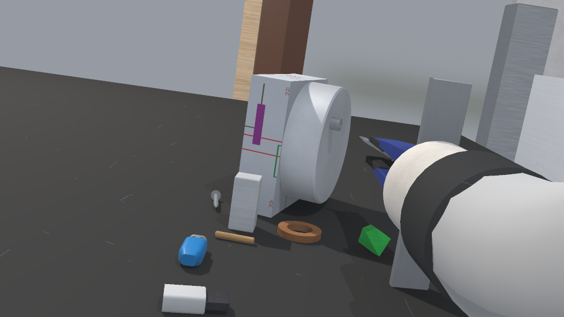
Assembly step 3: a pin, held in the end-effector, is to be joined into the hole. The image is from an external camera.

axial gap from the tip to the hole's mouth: 15 mm

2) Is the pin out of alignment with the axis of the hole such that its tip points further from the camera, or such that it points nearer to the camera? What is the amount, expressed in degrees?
Can't tell exactly from this view: somewhere between 47° nearer and 3° further. I'd look again from closer, or from another side.
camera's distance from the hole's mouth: 44.6 cm

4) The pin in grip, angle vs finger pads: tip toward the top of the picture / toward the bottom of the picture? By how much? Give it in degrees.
up, 20°
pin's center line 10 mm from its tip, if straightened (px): (371, 138)
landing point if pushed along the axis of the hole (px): (340, 132)

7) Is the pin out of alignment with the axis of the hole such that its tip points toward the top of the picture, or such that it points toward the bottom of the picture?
up

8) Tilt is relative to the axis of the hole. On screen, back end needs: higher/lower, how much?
Higher, 20°

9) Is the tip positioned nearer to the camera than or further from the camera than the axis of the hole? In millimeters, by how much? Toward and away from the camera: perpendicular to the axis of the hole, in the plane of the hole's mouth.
Unclear from this view: probably between 3 mm further and 17 mm further. A closer look or another angle would help.
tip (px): (359, 136)
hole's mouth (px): (340, 124)
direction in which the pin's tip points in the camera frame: [-0.82, -0.53, 0.22]
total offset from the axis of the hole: 8 mm
